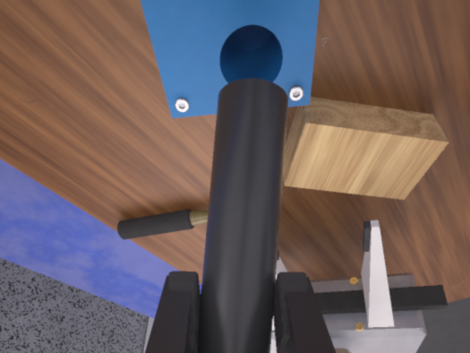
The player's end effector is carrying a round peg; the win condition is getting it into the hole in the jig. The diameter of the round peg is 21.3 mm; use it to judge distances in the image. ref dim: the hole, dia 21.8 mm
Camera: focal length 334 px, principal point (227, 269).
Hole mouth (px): (251, 61)
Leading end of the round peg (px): (252, 101)
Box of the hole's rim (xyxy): [219, 24, 282, 92]
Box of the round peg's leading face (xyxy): [218, 78, 288, 119]
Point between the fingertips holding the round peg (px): (236, 285)
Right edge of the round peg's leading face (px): (288, 101)
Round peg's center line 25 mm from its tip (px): (246, 181)
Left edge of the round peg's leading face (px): (218, 100)
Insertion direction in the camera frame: [0.02, -0.83, 0.56]
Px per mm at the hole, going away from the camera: 3.1
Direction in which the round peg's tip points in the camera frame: [0.08, -0.99, 0.07]
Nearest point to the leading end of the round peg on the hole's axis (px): (252, 101)
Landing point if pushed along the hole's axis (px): (251, 61)
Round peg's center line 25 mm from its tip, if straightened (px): (255, 153)
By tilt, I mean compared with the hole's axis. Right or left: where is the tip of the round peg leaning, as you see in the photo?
right
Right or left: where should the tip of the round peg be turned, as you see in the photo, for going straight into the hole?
left
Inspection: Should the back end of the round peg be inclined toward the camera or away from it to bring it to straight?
The back end should be inclined 29° toward the camera.
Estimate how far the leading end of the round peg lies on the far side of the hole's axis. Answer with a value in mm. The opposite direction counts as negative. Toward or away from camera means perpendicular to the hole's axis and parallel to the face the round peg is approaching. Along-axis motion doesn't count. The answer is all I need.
0.0
